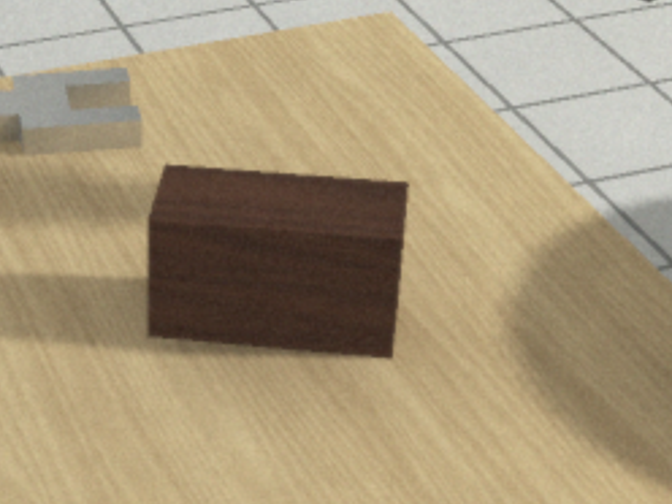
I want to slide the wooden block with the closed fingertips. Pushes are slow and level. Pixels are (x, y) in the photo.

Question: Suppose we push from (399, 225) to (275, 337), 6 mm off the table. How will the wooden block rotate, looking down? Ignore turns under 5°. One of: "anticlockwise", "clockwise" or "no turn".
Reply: clockwise
